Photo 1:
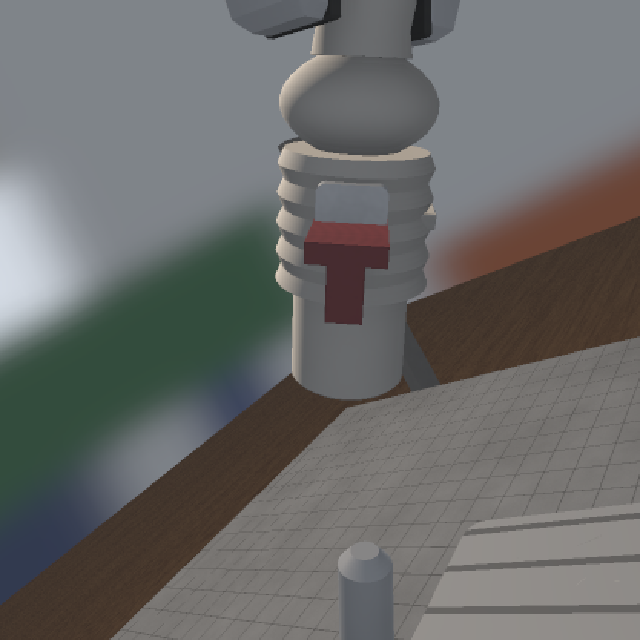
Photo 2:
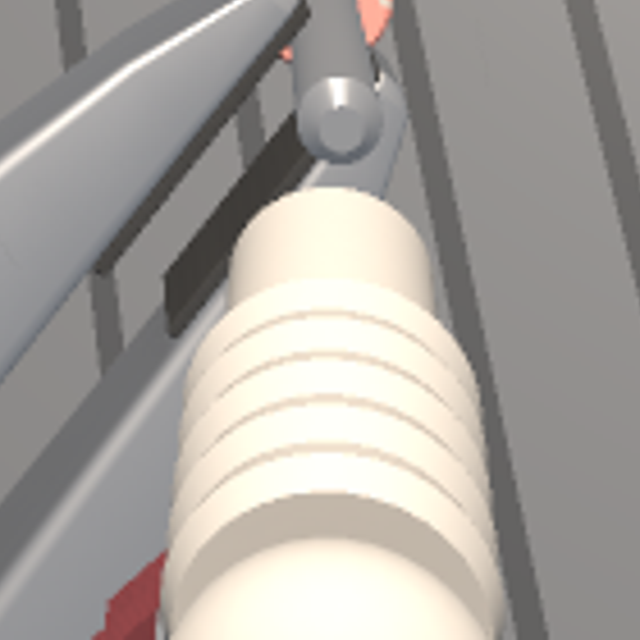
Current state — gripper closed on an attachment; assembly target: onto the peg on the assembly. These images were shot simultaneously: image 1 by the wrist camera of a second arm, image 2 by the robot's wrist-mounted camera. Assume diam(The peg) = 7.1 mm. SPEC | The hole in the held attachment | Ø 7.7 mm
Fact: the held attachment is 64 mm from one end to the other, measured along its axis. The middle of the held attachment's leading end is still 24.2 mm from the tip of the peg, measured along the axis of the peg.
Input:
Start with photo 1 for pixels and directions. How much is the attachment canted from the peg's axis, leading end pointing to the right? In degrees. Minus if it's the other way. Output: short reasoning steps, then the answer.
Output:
Leading end at [346, 370]
30 mm back along its center line: [358, 128]
If it were straight, that would be at [340, 127]
The difference has a component of 17.4 px to the right
At about 8.56 px/mm, that's 17.4 / 8.56 = 2.0 mm
Its rear end leans asin(2.0 / 30) = 4° that way, so its leading end points to the left
=> -4
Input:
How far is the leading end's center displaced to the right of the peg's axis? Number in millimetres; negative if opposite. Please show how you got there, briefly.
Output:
Leading end at [346, 370], peg at [364, 550]
Gap along the axis ≈ 24.2 mm
Pushed straight on, it lands at [351, 558]
Its miss has a component of 13.6 px to the left
Scale that way ≈ 7.84 px/mm
Offset = 13.6 / 7.84 = 1.7 mm
=> -1.7
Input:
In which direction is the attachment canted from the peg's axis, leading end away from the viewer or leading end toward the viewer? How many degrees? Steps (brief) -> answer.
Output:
If it were straight, the attachment would be seen about 70° from end-on
It's seen about 61° from end-on
Its rear end leans 70 - 61 = 9° toward the viewer, so its leading end points away from the viewer
=> 9° away
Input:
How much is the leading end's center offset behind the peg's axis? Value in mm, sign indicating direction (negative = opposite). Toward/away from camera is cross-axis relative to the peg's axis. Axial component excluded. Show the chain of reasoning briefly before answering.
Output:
Photo 1: leading end at [346, 370], peg at [364, 550]
Photo 2: leading end at [330, 279], peg at [341, 129]
Let g be the gap along the axis, d the offset away from photo 1's camera, and s the offset to the right in photo 1
s ≈ -1.7 mm
In photo 1 it looks 19.1 mm out along the axis: 0.83 g + 0.56 d + 0.01 s = 19.1
In photo 2 it looks 8.9 mm out along the axis: 0.38 g - 0.58 d + 0.72 s = 8.9
Solving: g = 24.1 mm, d = -1.6 mm
=> -1.6
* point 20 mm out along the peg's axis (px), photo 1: [361, 398]
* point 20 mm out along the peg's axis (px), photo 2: [361, 248]
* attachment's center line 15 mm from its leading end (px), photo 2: [331, 449]
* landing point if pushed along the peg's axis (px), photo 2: [312, 129]
